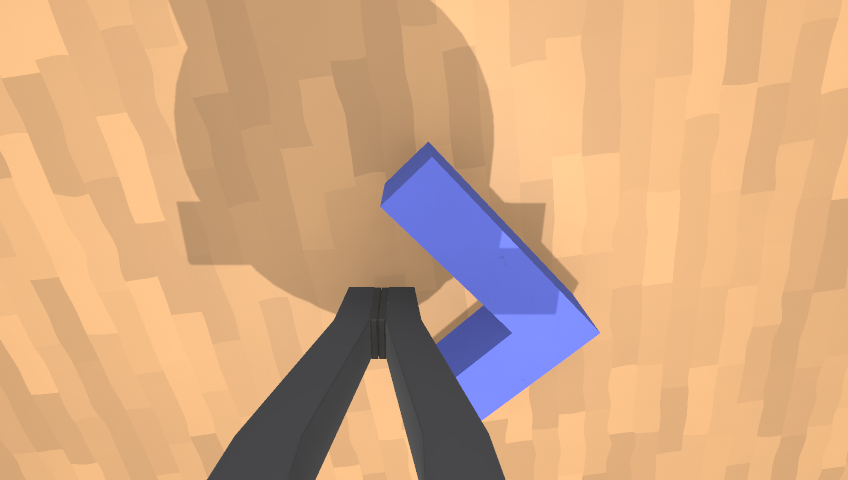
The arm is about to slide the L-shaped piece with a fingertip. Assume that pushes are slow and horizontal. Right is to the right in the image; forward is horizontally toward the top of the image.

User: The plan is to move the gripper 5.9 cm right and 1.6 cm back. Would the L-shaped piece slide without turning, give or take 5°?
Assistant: No.
